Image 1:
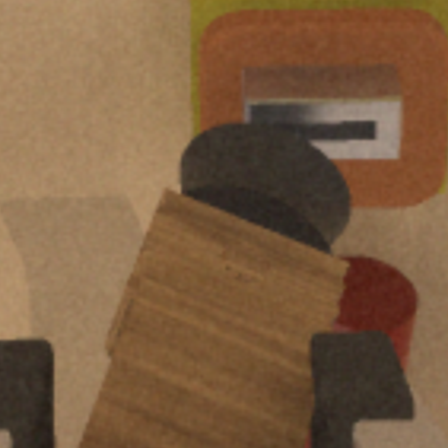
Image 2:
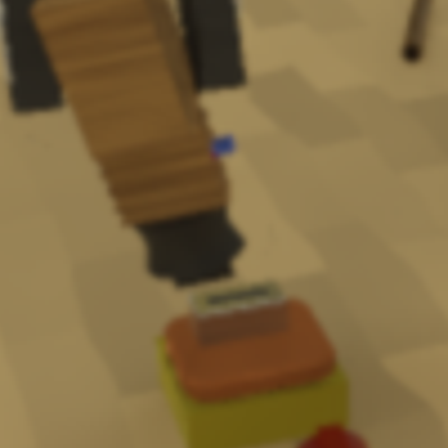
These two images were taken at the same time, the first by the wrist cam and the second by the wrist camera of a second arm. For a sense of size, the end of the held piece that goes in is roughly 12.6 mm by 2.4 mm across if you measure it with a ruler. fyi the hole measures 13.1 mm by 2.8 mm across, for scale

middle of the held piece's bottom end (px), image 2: (205, 280)
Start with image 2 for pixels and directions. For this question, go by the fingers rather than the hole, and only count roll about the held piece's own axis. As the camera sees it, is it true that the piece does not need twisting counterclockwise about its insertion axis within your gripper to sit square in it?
No
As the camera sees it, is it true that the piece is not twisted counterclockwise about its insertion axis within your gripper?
Yes
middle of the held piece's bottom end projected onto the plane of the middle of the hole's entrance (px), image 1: (272, 131)
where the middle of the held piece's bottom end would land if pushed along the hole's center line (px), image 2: (207, 301)
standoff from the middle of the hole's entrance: 4.9 mm
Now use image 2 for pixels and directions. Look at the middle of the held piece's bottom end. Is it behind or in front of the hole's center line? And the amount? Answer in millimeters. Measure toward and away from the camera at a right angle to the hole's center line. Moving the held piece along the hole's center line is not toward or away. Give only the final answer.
1.2 mm in front
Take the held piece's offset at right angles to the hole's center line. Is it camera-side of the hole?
Yes.
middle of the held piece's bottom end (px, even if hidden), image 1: (274, 154)
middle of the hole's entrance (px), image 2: (237, 296)
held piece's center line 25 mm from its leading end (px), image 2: (167, 177)
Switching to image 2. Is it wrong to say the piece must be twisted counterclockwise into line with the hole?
No
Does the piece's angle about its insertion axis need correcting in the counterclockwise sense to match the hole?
Yes.
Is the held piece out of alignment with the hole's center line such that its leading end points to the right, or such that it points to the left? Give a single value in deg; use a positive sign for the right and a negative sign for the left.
13
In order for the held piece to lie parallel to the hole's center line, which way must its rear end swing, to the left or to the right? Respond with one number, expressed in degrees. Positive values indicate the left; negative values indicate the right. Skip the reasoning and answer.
-13
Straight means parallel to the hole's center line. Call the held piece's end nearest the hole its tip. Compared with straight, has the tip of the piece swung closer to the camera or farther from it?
farther
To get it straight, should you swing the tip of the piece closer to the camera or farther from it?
closer
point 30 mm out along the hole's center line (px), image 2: (227, 165)
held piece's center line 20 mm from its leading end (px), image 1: (242, 261)
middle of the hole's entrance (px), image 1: (323, 131)
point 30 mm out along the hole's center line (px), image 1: (345, 295)
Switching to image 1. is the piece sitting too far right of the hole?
no
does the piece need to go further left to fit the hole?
no
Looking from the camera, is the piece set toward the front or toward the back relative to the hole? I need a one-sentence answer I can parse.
It is set toward the front.
